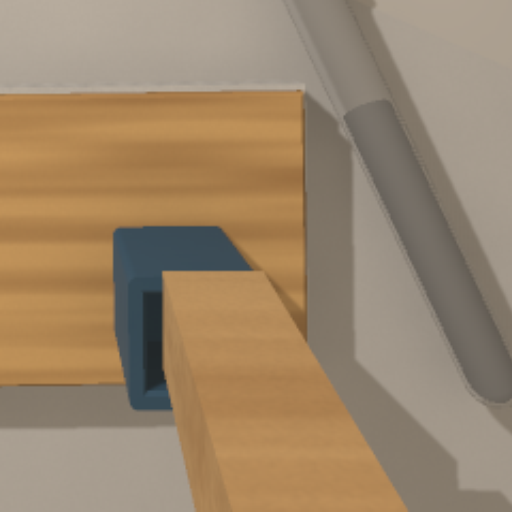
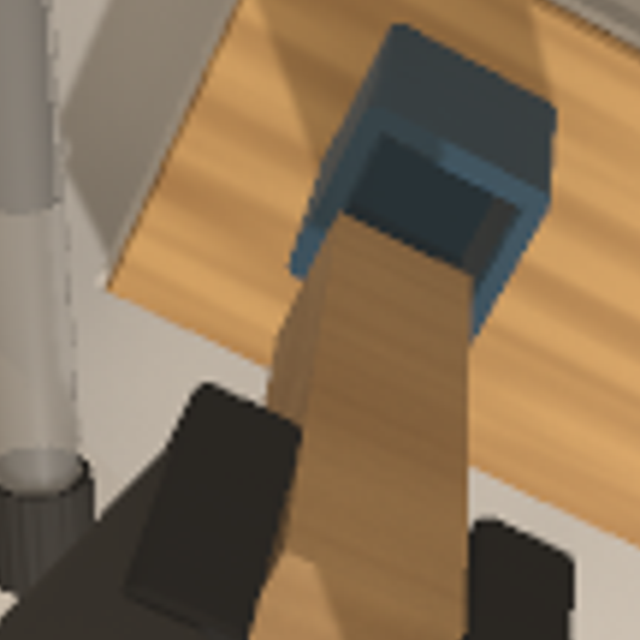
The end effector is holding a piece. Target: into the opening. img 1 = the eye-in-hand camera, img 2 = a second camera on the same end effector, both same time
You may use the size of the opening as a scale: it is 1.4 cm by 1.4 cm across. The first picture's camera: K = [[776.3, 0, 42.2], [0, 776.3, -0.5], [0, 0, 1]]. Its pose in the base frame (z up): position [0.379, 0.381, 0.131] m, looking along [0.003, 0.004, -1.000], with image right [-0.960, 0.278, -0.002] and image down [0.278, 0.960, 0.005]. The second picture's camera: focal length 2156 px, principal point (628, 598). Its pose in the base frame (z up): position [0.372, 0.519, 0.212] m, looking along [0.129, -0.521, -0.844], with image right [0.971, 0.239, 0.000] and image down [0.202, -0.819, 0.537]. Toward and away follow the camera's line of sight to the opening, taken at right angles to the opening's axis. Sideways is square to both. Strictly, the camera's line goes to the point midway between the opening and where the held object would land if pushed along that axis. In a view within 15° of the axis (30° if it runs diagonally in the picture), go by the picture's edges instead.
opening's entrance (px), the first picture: (195, 343)
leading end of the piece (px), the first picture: (212, 319)
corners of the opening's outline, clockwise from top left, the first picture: (146, 295), (243, 294), (245, 391), (147, 392)
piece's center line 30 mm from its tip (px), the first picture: (269, 464)
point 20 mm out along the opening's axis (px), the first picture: (229, 419)
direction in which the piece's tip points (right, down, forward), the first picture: [0.04, -0.06, 1.00]
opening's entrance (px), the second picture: (418, 235)
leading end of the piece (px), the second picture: (373, 305)
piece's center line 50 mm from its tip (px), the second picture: (343, 572)
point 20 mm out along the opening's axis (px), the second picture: (399, 327)
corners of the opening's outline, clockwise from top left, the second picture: (383, 139), (517, 208), (450, 327), (320, 262)
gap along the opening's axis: 5.8 mm
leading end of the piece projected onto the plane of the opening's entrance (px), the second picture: (379, 279)
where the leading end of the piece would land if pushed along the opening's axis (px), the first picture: (204, 302)

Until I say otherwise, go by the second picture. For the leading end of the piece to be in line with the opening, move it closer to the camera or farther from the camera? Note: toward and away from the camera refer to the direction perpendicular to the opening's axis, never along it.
closer

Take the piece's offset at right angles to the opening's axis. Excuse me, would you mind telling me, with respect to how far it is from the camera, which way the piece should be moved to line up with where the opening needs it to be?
Nearer the camera

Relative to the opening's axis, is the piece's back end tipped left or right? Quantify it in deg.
right, 3°

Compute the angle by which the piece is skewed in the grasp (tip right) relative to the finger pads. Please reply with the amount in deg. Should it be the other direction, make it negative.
-2

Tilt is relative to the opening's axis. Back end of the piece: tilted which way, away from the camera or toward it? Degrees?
Toward the camera, 3°

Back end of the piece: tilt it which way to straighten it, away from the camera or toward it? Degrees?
Away from the camera, 3°

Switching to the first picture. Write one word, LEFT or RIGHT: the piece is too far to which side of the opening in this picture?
RIGHT

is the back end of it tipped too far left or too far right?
left

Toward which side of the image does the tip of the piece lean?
Right
